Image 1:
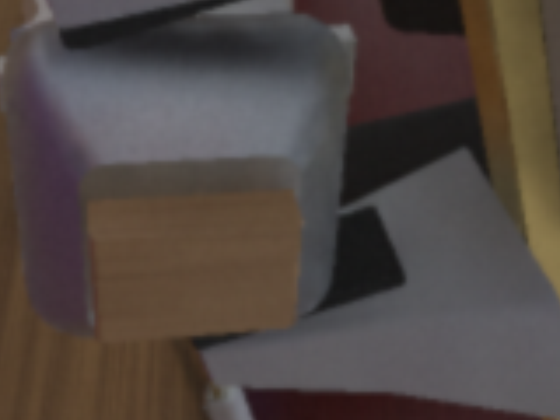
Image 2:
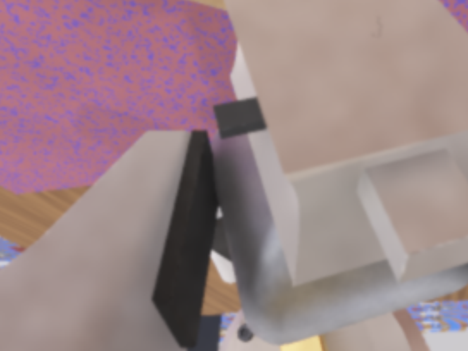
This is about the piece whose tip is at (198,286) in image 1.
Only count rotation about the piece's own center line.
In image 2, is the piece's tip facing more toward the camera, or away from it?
away
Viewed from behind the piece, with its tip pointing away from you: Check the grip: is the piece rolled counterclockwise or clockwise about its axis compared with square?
counterclockwise
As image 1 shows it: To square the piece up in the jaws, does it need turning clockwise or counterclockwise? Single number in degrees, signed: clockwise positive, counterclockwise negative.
-17
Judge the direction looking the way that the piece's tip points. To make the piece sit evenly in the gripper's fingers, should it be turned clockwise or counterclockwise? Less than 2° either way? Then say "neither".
clockwise
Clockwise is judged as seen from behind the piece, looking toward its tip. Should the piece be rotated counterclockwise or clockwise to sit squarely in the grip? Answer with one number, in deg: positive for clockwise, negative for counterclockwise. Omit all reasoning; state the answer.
17
